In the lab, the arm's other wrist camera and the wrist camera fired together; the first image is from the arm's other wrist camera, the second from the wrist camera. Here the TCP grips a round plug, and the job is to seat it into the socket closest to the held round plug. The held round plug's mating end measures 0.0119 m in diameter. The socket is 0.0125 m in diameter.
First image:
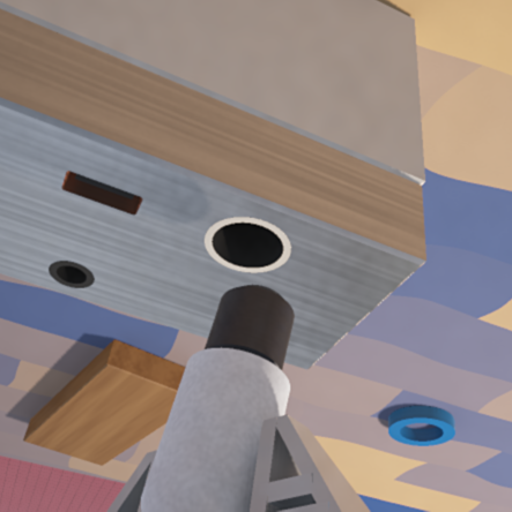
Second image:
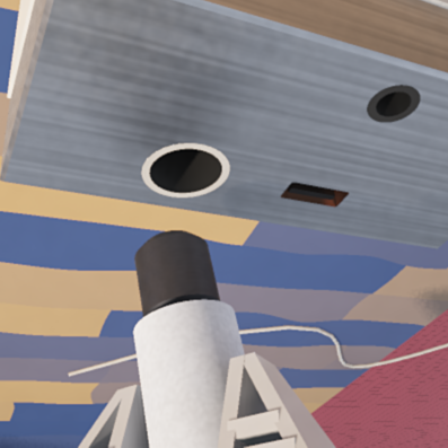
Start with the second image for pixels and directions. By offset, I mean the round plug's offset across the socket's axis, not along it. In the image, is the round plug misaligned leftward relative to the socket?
Yes
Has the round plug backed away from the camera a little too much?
Yes
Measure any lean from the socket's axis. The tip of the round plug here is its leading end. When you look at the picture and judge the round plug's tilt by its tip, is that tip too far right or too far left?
The tip is too far left.
